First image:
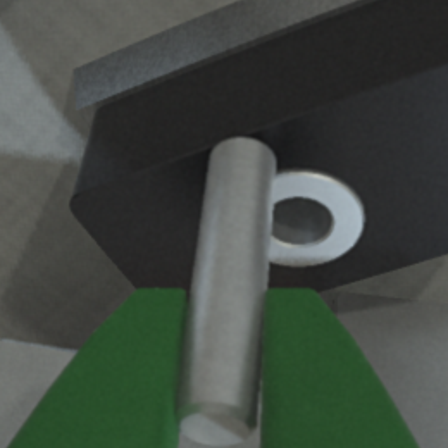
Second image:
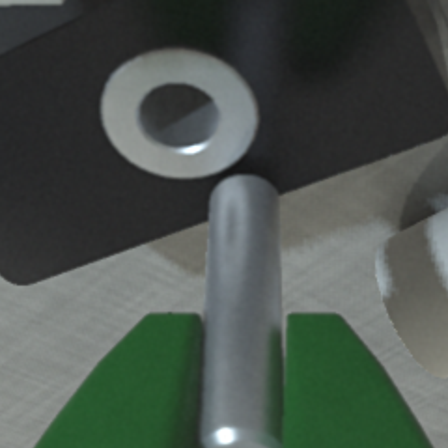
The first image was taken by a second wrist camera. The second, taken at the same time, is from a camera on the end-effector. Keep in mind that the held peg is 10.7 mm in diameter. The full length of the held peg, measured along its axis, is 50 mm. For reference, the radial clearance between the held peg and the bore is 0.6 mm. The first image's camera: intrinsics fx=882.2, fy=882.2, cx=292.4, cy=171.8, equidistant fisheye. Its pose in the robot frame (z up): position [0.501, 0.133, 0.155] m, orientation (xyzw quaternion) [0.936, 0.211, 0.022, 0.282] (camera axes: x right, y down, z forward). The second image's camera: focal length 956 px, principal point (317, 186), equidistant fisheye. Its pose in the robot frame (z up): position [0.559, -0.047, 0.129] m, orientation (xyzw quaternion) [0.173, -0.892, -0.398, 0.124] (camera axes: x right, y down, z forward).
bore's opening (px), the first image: (298, 223)
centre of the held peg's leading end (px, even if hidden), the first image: (243, 158)
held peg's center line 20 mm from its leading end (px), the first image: (233, 251)
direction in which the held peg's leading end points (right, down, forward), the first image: [0.04, -0.70, 0.71]
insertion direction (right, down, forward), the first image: [0.01, -0.66, 0.75]
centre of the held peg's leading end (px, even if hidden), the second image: (245, 199)
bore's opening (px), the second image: (178, 118)
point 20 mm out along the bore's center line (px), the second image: (163, 209)
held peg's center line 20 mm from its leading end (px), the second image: (243, 288)
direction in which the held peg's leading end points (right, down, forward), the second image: [-0.04, -0.61, 0.79]
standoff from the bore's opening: 0.4 mm
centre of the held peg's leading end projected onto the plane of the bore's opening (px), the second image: (245, 197)
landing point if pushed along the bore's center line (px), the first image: (243, 156)
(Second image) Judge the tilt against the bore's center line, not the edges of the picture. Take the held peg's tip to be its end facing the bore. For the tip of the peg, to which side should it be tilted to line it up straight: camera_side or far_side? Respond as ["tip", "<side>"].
["tip", "camera_side"]
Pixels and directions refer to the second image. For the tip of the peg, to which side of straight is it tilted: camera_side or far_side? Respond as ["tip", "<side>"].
["tip", "far_side"]
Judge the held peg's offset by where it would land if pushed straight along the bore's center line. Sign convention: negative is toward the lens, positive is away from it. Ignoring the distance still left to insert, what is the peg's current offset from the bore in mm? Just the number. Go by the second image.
13.6
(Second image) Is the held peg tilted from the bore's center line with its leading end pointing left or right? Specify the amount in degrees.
1.3° left
